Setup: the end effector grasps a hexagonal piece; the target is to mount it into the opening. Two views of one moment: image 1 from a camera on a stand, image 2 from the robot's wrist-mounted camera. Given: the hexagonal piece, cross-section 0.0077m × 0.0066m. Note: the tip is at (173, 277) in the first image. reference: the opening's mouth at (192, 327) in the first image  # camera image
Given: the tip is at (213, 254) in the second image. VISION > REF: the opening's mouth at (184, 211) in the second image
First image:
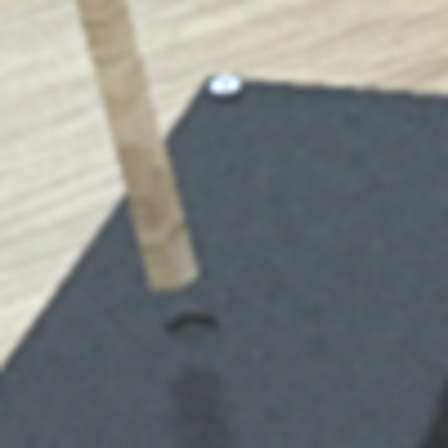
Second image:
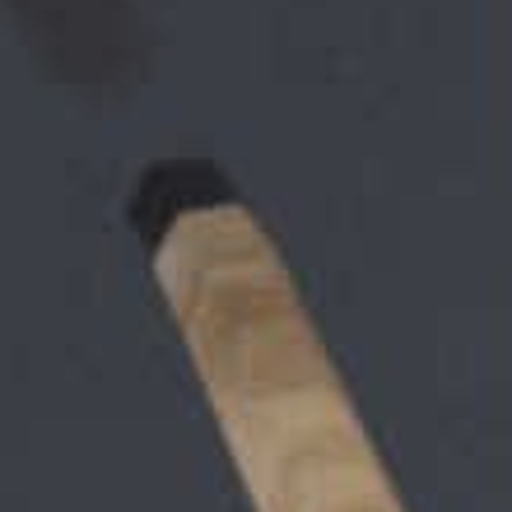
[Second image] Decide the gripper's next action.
Swing the hexagonal piece's tail end 9 degrees left and 6 degrees closer to the camera, pivoting on its tip. Move the hexagonal piece 1.5 mm left and 0.7 mm farther from the camera. Then guide it straight in.
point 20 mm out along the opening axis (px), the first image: (175, 208)
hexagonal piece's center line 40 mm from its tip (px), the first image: (104, 14)
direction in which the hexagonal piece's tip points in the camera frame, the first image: [0.21, 0.92, 0.33]
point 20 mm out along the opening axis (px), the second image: (201, 344)
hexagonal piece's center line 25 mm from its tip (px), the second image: (310, 468)
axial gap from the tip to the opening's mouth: 9.0 mm
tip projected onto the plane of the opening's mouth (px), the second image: (205, 198)
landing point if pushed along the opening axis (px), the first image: (181, 329)

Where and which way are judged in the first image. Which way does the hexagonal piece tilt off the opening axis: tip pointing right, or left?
right
